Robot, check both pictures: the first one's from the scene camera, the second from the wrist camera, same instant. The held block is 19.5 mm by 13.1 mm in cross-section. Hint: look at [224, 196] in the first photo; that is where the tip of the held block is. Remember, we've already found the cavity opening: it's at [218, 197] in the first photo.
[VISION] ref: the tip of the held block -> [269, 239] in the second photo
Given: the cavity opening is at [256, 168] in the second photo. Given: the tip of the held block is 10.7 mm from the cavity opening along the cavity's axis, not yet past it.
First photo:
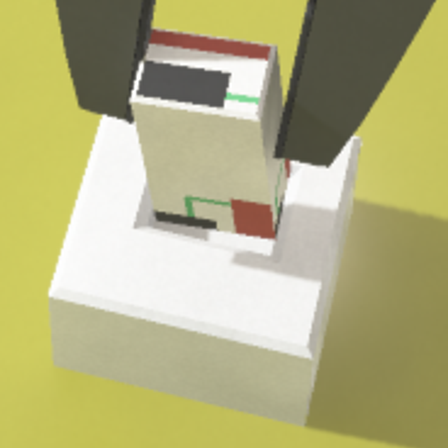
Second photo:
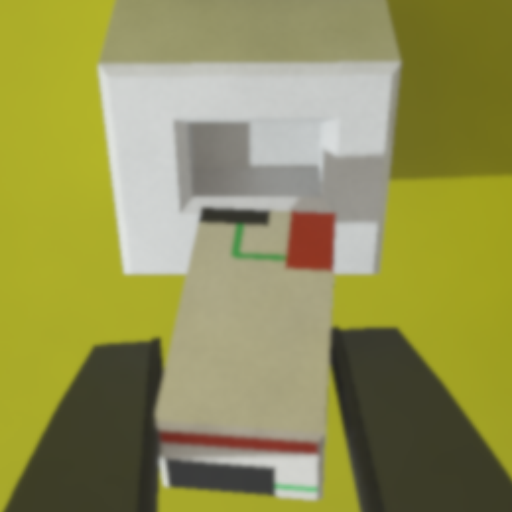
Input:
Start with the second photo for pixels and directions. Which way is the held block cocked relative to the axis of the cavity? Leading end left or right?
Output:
Right
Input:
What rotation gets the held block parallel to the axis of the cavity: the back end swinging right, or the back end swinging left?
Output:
Right
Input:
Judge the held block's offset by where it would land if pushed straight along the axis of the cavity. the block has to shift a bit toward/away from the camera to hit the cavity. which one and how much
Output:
toward, 5 mm
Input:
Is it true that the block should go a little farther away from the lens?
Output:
No
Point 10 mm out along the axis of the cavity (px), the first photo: [219, 167]
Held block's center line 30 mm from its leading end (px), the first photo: [208, 101]
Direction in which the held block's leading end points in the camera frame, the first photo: [0.14, 0.62, 0.77]
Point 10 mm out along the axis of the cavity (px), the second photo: [256, 208]
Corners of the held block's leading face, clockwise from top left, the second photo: [207, 207], [331, 213], [329, 270], [211, 264]
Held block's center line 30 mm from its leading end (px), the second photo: [247, 403]
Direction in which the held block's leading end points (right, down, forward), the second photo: [0.12, -0.63, 0.77]
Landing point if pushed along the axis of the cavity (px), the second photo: [268, 195]
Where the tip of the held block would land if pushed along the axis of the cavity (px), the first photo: [222, 228]
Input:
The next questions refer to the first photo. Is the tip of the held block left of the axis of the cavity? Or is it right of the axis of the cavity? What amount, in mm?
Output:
Right, 1 mm
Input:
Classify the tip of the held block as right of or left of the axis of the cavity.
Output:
Right
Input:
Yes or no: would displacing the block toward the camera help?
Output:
No
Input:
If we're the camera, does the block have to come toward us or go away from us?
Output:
away from us
